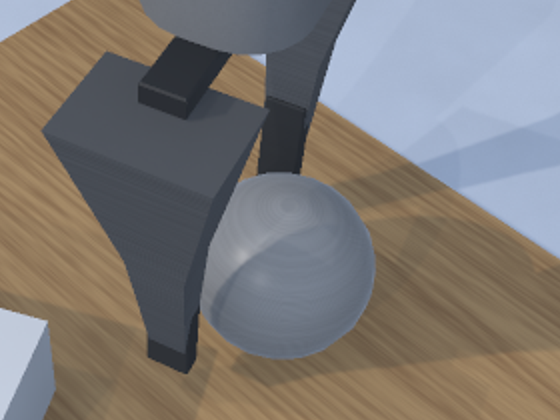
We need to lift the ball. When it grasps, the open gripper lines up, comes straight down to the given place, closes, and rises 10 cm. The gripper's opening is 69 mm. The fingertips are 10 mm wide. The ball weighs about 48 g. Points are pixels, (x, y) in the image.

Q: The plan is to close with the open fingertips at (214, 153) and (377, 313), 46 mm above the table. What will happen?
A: It slips out of the fingers as they lift.
